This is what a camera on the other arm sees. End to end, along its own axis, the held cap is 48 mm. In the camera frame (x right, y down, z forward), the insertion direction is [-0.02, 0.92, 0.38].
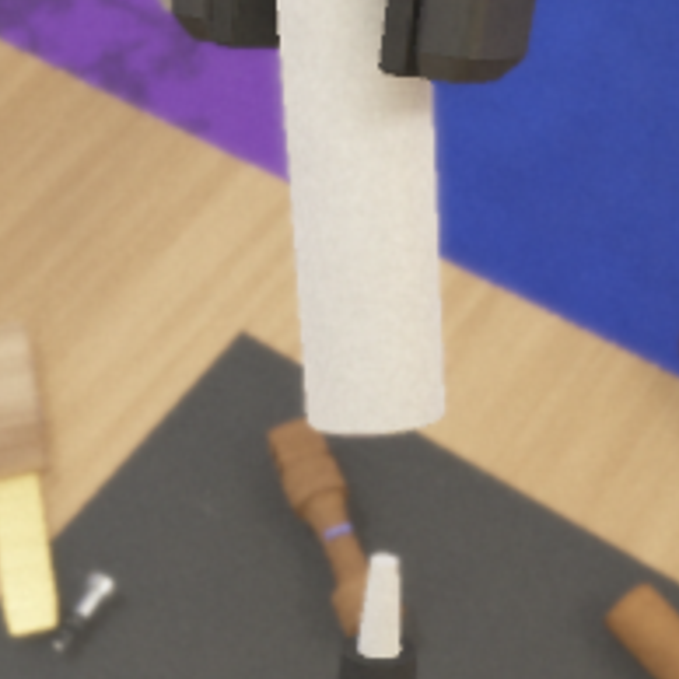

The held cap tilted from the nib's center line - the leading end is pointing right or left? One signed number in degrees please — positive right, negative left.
+6.6
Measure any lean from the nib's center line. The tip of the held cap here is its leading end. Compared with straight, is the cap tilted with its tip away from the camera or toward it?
It's tilted with its tip toward the camera.
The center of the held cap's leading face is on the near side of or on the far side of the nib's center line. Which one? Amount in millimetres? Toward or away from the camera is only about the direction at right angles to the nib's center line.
near side, 6 mm
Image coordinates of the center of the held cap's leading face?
(376,419)
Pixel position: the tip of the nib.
(384,560)
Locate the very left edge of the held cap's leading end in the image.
(308,424)
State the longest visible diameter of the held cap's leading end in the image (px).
136 px
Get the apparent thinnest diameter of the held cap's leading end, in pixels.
30 px
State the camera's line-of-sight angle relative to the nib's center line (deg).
67.0°
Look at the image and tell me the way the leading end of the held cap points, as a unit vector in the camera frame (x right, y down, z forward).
[0.09, 0.95, 0.30]
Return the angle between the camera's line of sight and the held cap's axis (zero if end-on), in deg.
77.3°
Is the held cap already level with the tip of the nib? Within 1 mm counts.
no
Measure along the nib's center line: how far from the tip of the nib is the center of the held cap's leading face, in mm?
16 mm
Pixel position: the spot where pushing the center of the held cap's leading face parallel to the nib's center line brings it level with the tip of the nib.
(366,583)
